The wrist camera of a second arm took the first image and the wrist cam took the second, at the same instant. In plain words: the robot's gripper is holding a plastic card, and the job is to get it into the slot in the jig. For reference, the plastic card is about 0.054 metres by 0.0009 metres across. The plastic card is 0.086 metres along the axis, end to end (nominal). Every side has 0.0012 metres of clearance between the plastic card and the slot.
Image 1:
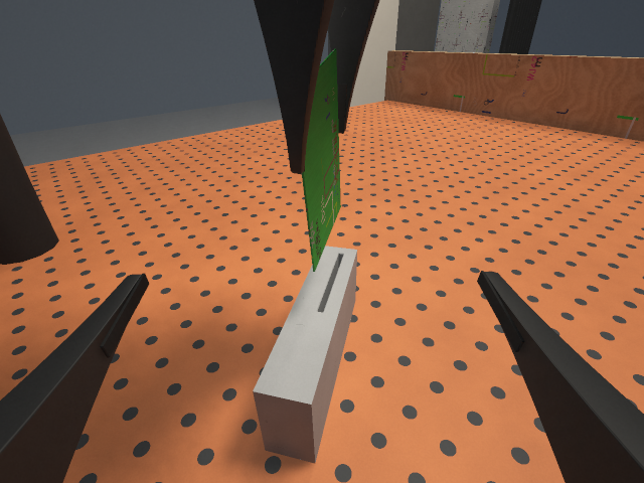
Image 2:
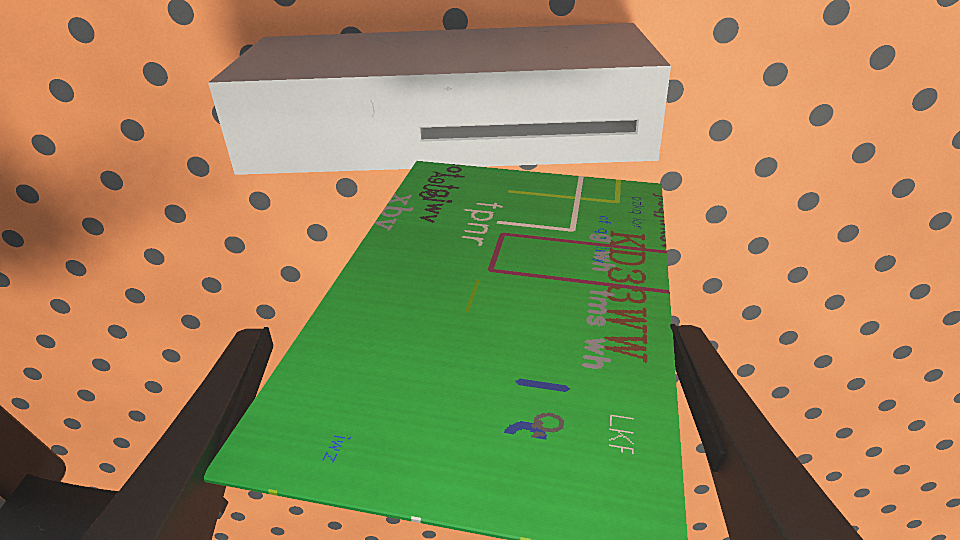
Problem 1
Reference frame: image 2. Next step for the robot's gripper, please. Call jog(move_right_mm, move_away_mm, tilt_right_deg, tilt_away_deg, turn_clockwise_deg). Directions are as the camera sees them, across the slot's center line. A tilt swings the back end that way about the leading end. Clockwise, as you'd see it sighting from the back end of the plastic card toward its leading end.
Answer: jog(-0.1, 1.7, 11, 1, -2)
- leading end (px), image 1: (328, 236)
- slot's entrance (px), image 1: (331, 279)
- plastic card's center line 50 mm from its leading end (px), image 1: (323, 154)
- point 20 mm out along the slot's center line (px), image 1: (331, 251)
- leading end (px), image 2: (535, 173)
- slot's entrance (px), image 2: (528, 130)
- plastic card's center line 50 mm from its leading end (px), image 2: (492, 315)
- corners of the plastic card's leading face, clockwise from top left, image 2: (422, 160), (655, 182), (654, 186), (423, 164)
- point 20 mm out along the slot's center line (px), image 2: (532, 162)
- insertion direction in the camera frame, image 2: [0.00, -0.56, 0.83]
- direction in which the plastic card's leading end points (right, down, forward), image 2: [0.20, -0.57, 0.80]
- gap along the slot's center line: 29.5 mm
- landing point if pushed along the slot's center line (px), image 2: (527, 124)
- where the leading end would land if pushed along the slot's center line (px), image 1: (329, 278)
